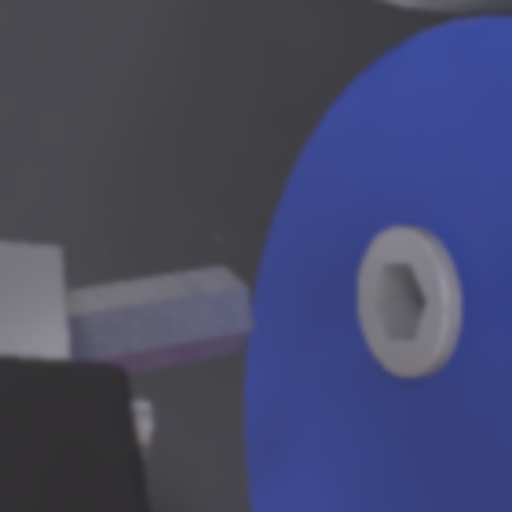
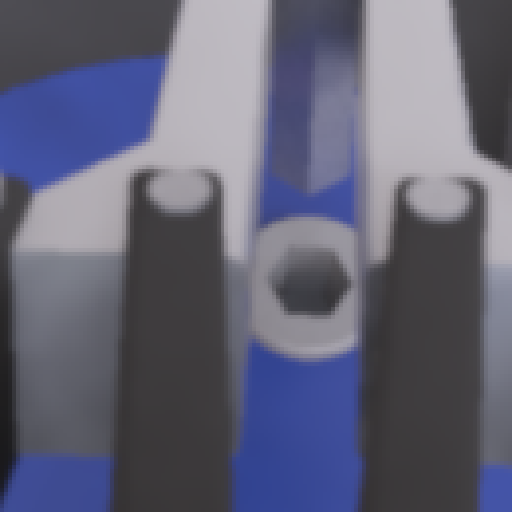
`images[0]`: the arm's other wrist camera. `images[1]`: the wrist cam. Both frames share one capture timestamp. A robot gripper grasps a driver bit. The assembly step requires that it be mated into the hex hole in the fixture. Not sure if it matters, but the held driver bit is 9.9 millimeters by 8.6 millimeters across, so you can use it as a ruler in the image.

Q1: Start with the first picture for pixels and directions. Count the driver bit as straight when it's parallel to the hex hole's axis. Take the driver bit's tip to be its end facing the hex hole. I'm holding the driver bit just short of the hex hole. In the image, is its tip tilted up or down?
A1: Up

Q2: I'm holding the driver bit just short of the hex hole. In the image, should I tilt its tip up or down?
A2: Down

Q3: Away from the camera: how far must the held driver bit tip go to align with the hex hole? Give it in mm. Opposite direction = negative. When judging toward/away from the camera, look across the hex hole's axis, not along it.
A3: -4.4

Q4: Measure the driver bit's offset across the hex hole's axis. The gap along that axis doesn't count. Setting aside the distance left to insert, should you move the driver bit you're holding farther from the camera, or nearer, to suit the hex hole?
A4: Nearer

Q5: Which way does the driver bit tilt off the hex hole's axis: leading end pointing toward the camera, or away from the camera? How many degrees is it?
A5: 1° away
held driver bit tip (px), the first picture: (234, 308)
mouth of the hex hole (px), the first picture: (399, 301)
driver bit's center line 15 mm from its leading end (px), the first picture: (119, 328)
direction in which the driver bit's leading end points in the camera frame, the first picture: [0.88, -0.10, 0.47]
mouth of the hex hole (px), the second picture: (309, 280)
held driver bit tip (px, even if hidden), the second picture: (310, 157)
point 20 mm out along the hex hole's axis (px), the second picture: (326, 188)
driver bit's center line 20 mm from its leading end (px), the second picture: (314, 62)
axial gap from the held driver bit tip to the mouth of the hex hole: 19.7 mm
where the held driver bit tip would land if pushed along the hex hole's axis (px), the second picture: (294, 249)
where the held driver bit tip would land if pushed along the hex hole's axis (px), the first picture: (377, 300)
